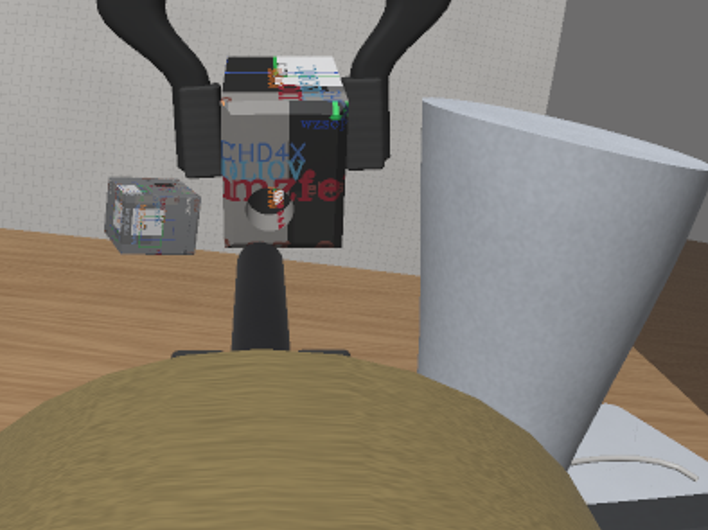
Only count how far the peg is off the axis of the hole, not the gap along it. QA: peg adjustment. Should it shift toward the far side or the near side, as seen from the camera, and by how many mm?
Near side, 10.2 mm
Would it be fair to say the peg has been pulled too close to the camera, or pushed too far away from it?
pushed
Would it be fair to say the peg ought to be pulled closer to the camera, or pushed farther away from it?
pulled
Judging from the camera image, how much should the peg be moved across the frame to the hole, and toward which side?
2.0 mm toward the right
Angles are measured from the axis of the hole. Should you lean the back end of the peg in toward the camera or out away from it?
away
